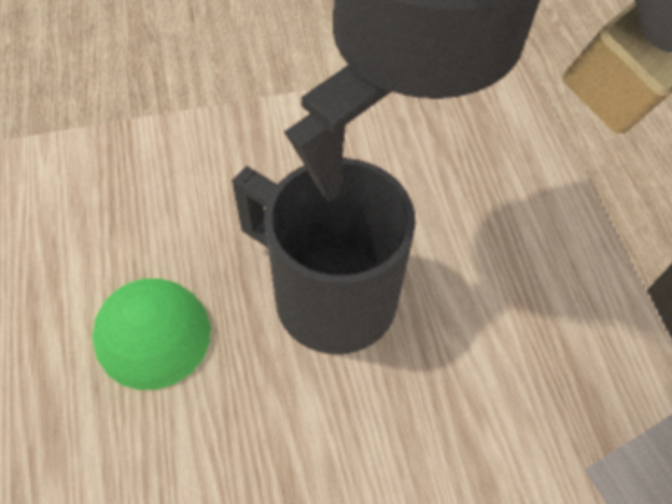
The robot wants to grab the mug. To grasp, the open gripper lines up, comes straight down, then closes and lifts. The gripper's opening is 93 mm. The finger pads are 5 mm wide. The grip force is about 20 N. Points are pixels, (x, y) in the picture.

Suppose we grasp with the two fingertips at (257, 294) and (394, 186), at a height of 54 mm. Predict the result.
It's held firmly, and lifts cleanly.
